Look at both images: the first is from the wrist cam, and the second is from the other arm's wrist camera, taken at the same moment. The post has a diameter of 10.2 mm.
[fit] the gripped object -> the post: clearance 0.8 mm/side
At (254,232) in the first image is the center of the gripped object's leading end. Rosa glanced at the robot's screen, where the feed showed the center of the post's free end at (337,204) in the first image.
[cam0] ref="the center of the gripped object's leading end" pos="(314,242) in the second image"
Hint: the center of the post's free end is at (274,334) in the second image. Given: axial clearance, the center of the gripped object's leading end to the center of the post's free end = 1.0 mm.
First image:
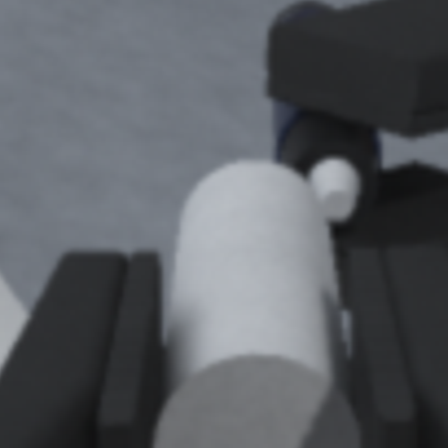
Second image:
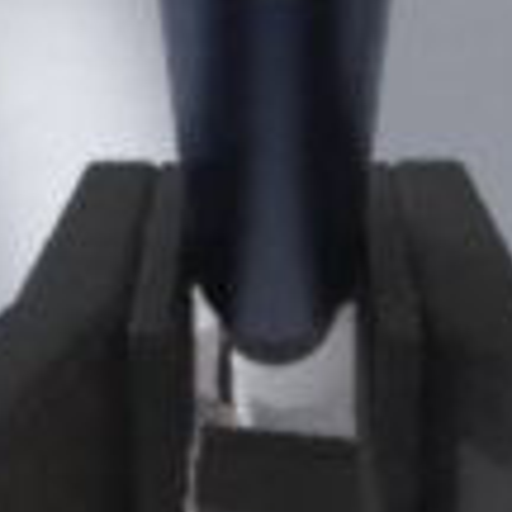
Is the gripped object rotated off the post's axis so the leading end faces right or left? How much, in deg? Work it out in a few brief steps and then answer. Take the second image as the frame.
Leading end at (314,242)
30 mm back along its center line: (308,348)
If it were straight, that would be at (308,348)
The difference has a component of 0.0 px left
At about 10.47 px/mm, that's 0.0 / 10.47 = 0.0 mm
Its back end leans asin(0.0 / 30) = 0° that way
Answer: 0°
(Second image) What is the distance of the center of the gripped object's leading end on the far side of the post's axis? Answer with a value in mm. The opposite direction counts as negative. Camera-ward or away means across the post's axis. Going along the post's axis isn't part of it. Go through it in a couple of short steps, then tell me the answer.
The second image: leading end at (314,242), post at (274,334)
The first image: leading end at (254,232), post at (337,204)
Let g be the gap along the axis, d the offset away from the second image's camera, and s the offset to the right in the second image
s ≈ 2.9 mm
In the second image it looks -7.3 mm out along the axis: 0.29 g - 0.96 d + 0.03 s = -7.3
In the first image it looks -8.5 mm across the axis (right is positive): -0.97 d - 0.23 s = -8.5
Solving: g = 1.3 mm, d = 8.1 mm
Answer: 8.1
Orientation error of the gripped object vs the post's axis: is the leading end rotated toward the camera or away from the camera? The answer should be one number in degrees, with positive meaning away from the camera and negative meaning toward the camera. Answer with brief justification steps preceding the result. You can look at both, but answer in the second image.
Leading end at (314,242)
30 mm back along its center line: (308,348)
If it were straight, that would be at (308,348)
The difference has a component of 0.2 px toward the camera
At about 10.2 px/mm, that's 0.2 / 10.2 = 0.0 mm
Its back end leans asin(0.0 / 30) = 0° that way
Answer: 0
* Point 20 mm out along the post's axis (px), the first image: (349,274)
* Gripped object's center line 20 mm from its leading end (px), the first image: (255,305)
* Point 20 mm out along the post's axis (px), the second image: (274,400)
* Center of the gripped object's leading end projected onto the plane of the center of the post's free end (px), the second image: (314,238)
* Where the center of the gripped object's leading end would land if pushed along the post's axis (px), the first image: (254,229)
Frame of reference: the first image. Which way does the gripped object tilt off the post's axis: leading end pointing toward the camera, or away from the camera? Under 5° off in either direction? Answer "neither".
neither
